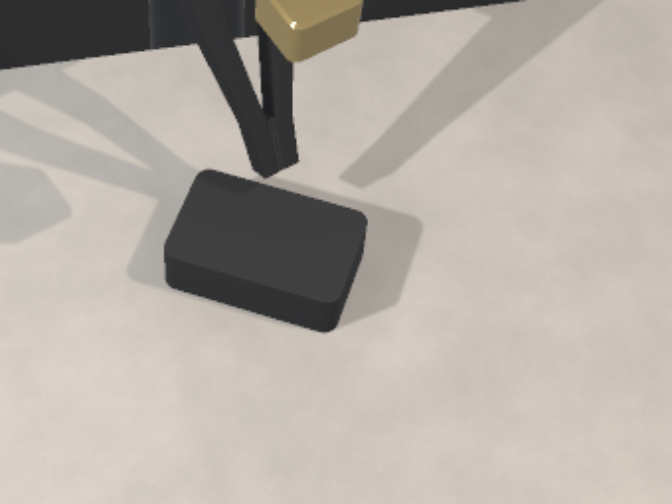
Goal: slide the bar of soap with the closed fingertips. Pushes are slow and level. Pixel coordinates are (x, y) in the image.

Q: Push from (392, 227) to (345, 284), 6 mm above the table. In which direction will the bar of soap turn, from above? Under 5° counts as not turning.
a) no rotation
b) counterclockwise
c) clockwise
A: c
